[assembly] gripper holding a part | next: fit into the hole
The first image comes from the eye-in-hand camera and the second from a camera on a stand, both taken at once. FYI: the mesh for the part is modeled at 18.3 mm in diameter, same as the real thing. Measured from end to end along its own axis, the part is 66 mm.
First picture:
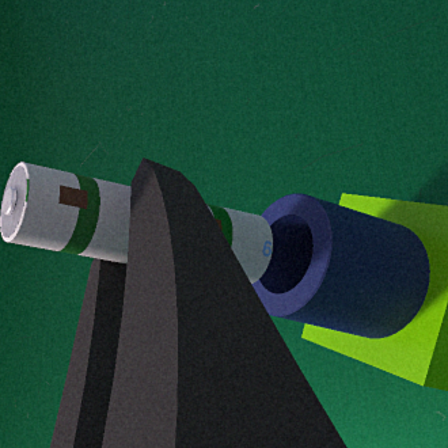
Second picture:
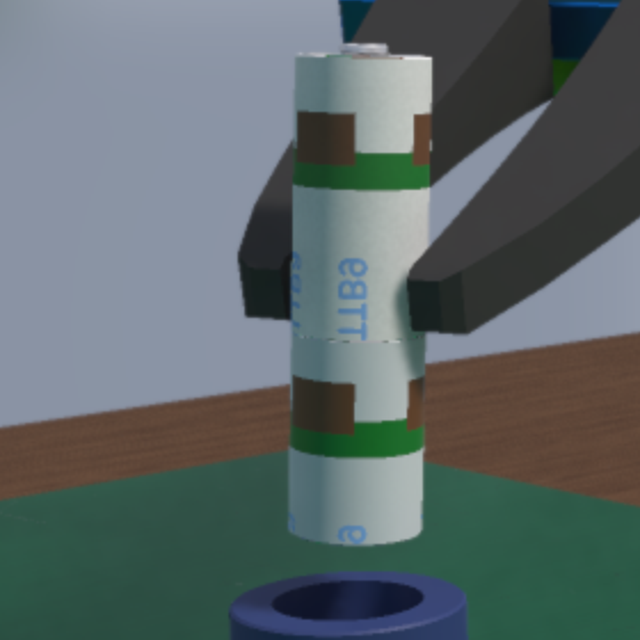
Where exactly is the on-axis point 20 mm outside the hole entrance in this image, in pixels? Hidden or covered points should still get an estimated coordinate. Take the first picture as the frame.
[221, 236]
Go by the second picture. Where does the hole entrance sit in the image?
[347, 599]
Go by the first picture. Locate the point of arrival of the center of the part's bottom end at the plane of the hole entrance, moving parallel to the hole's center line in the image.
[280, 258]
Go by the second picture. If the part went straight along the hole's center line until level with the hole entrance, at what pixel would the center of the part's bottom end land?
[357, 600]
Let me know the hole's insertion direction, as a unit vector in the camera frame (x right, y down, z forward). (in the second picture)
[0.03, 0.99, 0.12]
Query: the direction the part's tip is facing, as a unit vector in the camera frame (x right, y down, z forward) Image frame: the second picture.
[-0.03, 0.99, 0.14]
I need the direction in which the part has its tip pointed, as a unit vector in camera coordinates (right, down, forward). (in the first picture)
[0.92, 0.18, 0.36]
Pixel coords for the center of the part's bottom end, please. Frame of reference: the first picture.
[250, 250]
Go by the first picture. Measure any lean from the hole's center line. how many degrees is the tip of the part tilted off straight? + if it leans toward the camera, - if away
+2°
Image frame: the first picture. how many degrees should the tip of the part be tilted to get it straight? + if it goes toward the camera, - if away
-2°
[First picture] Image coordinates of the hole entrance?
[283, 253]
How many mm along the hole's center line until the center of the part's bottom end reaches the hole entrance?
9.8 mm
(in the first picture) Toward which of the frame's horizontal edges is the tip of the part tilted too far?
Toward the top edge
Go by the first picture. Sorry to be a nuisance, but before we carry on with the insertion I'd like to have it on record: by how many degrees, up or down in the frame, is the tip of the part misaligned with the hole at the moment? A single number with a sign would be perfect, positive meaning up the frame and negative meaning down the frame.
+3°
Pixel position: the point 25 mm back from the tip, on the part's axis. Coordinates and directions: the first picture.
[166, 233]
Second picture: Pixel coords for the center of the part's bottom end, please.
[355, 530]
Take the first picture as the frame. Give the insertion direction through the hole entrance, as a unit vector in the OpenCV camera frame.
[0.89, 0.23, 0.39]
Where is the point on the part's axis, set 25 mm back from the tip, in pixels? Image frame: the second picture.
[358, 351]
